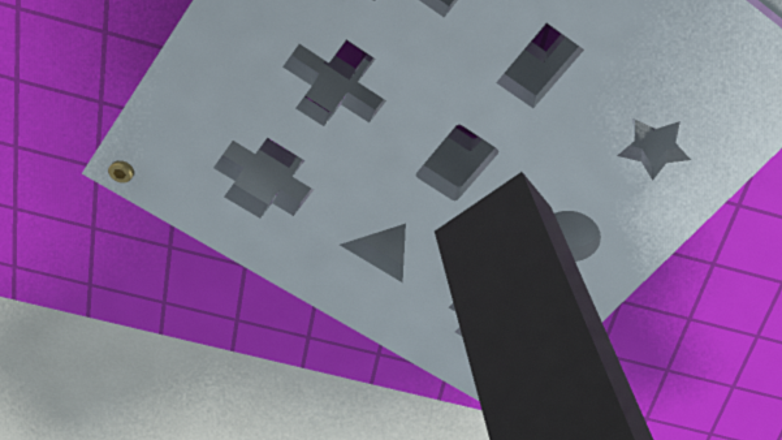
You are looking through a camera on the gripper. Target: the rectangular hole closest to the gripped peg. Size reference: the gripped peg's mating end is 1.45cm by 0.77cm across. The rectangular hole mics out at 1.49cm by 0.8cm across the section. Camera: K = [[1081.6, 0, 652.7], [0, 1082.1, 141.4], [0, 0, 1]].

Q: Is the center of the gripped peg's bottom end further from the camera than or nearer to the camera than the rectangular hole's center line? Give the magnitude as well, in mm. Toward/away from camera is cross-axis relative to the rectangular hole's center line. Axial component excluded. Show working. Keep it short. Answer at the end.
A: Leading end at [493, 218], rectangular hole at [539, 66]
Gap along the axis ≈ 43.6 mm
Pushed straight in, it lands at [529, 73]
Its miss has a component of 9.8 px further from the camera
Scale that way ≈ 5.13 px/mm
Offset = 9.8 / 5.13 = 1.9 mm
So: further, 1.9 mm
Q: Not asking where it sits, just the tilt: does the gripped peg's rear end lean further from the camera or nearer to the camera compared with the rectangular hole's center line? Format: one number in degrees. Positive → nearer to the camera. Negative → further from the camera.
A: 5
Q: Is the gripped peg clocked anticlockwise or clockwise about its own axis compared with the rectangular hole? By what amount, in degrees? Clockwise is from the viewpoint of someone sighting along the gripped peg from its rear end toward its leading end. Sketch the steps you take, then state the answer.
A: Across its leading end, its midline runs from [450, 248] to [536, 189]
Matched to the rectangular hole, that would run from [464, 257] to [523, 178]
So it's rolled about 21° clockwise
So: clockwise, 21°
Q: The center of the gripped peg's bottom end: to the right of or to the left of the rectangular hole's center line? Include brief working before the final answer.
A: Leading end at [493, 218], rectangular hole at [539, 66]
Gap along the axis ≈ 43.6 mm
Pushed straight in, it lands at [529, 73]
Its miss has a component of 8.6 px to the left
Scale that way ≈ 5.84 px/mm
Offset = 8.6 / 5.84 = 1.5 mm
So: left
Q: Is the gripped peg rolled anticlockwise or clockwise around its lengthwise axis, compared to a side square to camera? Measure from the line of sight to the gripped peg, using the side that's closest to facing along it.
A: anticlockwise
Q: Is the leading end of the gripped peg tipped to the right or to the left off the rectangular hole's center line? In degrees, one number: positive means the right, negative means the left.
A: -18
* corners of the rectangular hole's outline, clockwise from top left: [546, 22], [584, 49], [533, 108], [495, 82]
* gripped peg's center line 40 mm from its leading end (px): [564, 420]
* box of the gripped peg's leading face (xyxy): [434, 171, 551, 265]
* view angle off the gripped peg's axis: 35°
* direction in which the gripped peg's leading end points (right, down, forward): [-0.31, -0.49, 0.82]
